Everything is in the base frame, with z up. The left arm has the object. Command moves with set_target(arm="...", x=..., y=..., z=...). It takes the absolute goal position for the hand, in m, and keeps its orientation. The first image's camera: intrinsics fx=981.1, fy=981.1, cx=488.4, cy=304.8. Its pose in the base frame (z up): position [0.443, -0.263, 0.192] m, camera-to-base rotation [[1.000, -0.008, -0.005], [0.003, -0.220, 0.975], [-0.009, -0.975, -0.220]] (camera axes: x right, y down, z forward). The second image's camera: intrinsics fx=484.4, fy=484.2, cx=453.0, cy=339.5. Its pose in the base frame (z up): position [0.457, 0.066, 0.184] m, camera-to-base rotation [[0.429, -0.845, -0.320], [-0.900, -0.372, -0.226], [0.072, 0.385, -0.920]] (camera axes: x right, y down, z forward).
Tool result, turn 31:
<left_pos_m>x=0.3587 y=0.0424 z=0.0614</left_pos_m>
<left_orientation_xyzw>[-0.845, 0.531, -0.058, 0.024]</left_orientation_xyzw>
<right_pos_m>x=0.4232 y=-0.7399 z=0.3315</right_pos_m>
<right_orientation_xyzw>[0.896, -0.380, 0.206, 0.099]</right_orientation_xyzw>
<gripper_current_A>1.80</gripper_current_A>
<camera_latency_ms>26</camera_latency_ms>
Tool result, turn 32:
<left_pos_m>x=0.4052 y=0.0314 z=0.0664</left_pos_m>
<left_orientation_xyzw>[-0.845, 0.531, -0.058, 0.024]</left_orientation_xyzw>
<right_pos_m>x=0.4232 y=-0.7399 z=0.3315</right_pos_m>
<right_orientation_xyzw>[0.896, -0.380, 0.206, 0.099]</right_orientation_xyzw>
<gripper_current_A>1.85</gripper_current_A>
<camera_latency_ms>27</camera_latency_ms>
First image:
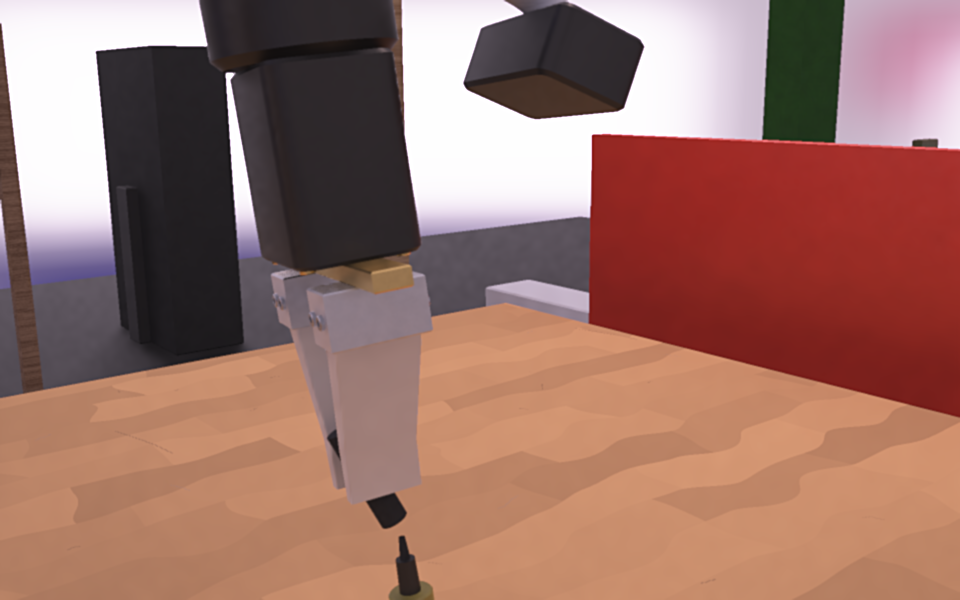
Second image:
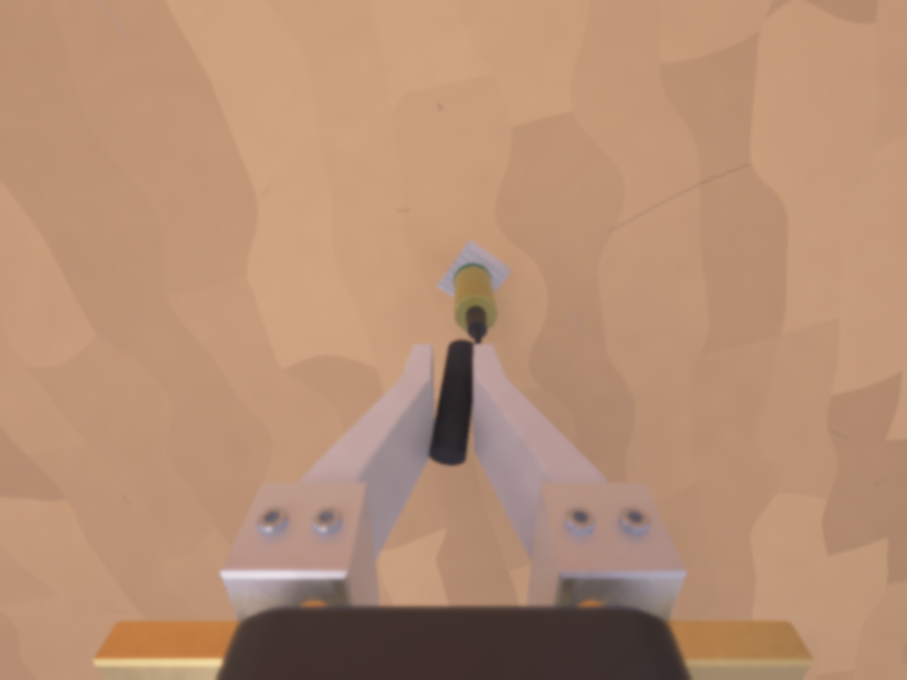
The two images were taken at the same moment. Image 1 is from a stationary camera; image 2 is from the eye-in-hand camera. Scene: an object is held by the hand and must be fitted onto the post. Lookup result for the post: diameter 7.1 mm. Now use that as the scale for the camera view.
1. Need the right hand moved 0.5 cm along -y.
set_target(arm="right", x=0.4232, y=-0.7449, z=0.3315)
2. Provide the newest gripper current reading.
1.85 A
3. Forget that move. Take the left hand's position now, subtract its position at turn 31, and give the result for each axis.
x=0.0465 y=-0.0110 z=0.0050
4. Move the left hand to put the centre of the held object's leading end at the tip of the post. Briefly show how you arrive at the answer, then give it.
Now at x=0.4052 y=0.0314 z=0.0664
Move by x=0.0025 y=-0.0042 z=-0.0037
x: 0.4052 + 0.0025 = 0.4077
y: 0.0314 - 0.0042 = 0.0272
z: 0.0664 - 0.0037 = 0.0627
=> set_target(arm="left", x=0.4077, y=0.0272, z=0.0627)
